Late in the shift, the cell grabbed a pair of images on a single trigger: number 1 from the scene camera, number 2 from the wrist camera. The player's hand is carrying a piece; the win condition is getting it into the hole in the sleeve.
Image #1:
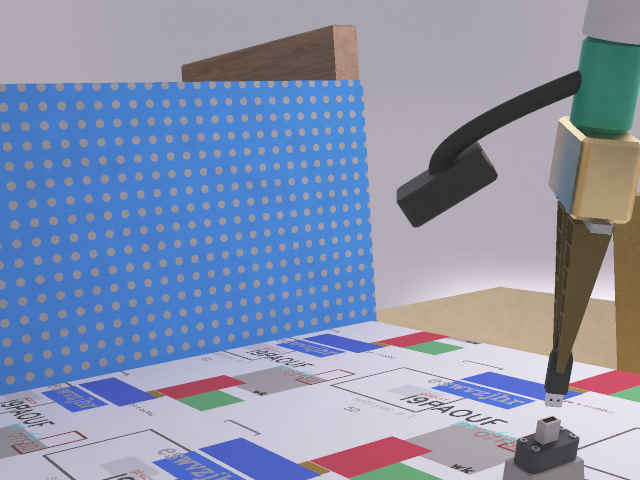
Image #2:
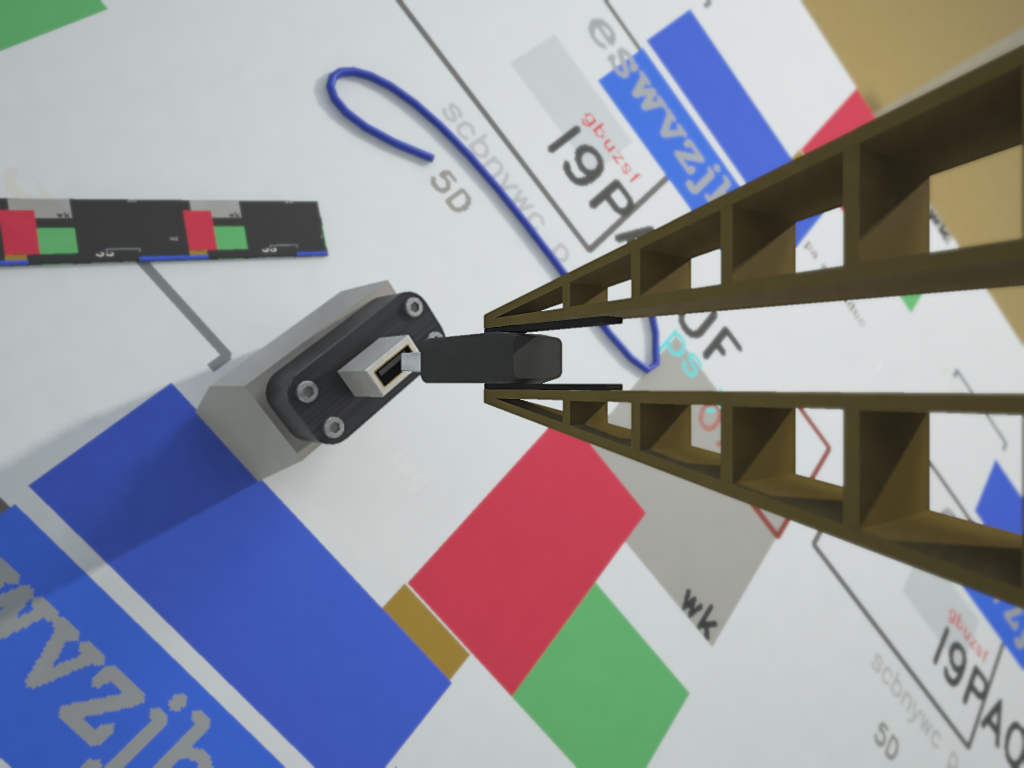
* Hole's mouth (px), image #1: x=549, y=419
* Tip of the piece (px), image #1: x=552, y=405
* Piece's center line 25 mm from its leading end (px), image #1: x=558, y=375
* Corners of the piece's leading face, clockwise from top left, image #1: x=544, y=403, x=560, y=405, x=561, y=407, x=545, y=406
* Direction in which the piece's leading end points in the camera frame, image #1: [-0.08, 0.95, 0.31]
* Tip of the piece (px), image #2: x=421, y=362
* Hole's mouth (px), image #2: x=396, y=365
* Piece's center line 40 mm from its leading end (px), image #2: x=522, y=358
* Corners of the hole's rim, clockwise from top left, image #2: x=374, y=372, x=407, y=344, x=417, y=359, x=384, y=386
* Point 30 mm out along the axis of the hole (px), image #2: x=460, y=362
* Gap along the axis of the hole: 11.7 mm
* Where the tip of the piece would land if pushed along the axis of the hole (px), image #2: x=399, y=363
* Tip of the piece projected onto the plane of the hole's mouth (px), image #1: x=550, y=419
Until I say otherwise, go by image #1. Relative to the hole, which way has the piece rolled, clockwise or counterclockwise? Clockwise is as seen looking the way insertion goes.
Clockwise
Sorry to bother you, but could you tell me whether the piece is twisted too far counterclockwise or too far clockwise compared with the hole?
Clockwise
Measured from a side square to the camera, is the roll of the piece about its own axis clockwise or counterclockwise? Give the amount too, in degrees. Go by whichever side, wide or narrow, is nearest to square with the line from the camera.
Hard to tell from this view: somewhere between 9 degrees clockwise and 19 degrees counterclockwise. A closer look or another angle would help.
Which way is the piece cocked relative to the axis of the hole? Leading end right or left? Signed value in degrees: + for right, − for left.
0
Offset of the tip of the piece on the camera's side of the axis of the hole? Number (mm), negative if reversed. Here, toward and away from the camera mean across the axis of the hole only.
-0.7
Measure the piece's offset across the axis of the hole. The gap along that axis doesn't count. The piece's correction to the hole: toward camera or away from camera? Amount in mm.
Toward camera, 0.7 mm.
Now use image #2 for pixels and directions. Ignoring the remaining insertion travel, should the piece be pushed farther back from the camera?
No.
